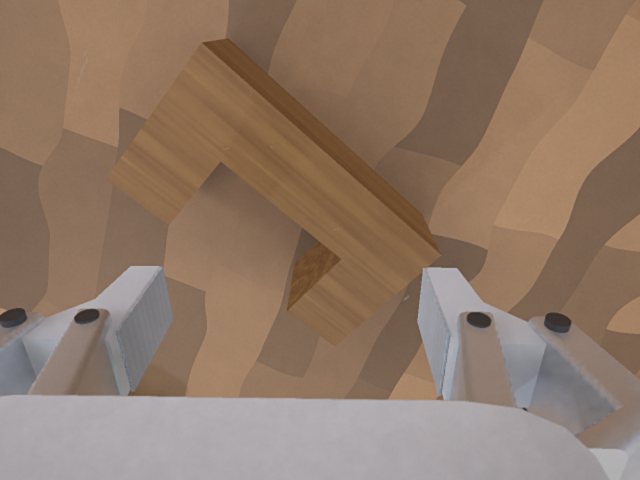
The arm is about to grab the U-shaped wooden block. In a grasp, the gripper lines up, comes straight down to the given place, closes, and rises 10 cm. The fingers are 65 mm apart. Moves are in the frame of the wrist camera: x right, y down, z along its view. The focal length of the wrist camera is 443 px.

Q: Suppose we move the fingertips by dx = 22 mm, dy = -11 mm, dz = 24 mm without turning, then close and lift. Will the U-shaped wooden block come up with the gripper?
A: Yes.

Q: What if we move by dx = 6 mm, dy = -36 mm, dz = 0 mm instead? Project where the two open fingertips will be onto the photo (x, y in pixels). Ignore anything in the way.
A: [190, 153] and [442, 153]

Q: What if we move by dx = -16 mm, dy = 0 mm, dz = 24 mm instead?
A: [143, 284] and [350, 285]

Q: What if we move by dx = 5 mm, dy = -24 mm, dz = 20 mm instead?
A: [207, 206] and [420, 207]
